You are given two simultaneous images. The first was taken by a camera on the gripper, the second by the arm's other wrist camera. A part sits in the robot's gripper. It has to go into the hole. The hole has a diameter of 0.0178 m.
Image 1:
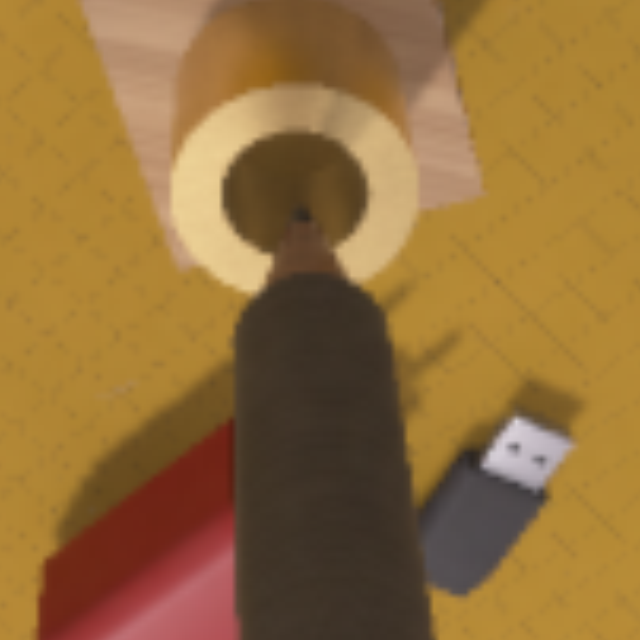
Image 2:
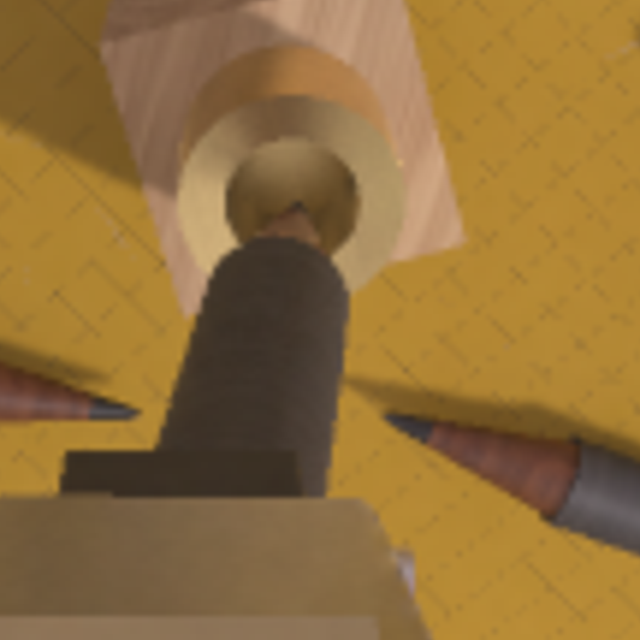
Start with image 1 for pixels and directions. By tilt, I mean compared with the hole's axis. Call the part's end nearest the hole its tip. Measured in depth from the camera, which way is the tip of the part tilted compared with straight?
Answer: Away from the camera
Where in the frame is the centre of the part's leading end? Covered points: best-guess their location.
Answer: (300, 211)
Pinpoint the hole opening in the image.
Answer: (294, 195)
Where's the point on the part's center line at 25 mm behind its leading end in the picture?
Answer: (308, 303)
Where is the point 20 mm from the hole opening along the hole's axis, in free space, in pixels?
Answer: (300, 282)
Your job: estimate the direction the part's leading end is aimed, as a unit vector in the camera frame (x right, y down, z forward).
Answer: [-0.01, -0.63, 0.78]
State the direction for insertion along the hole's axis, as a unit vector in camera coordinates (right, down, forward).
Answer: [-0.01, -0.71, 0.71]
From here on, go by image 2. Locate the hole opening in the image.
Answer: (292, 204)
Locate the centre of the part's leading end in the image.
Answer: (298, 206)
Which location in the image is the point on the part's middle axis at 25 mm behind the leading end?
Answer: (283, 274)
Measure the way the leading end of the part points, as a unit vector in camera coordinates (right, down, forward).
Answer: [0.12, -0.40, 0.91]
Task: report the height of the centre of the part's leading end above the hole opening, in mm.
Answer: 2.7
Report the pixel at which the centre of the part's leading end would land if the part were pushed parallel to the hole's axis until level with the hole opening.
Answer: (297, 200)
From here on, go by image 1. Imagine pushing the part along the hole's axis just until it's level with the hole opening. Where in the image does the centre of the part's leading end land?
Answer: (299, 200)
